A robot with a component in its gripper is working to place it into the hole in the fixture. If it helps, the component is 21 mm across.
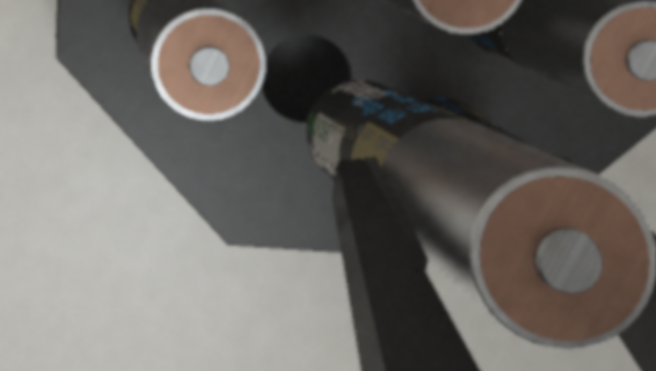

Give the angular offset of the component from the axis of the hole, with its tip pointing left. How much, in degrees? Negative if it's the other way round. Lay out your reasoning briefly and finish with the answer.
Tip at (360,133)
50 mm back along its center line: (482,208)
If it were straight, that would be at (486,249)
The difference has a component of 4.1 px left
At about 7.43 px/mm, that's 4.1 / 7.43 = 0.6 mm
Its back end leans asin(0.6 / 50) = 1° that way, so its tip points right
So: -1
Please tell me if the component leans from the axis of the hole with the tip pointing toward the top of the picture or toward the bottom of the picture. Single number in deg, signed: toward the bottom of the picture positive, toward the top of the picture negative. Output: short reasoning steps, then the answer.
Tip at (360,133)
50 mm back along its center line: (482,208)
If it were straight, that would be at (486,249)
The difference has a component of 40.0 px toward the top of the picture
At about 7.01 px/mm, that's 40.0 / 7.01 = 5.7 mm
Its back end leans asin(5.7 / 50) = 7° that way, so its tip points toward the bottom of the picture
So: 7
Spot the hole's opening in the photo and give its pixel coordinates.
(306,79)
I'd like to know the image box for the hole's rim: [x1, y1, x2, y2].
[260, 34, 352, 123]
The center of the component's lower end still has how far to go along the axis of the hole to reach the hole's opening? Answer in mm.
36.9 mm
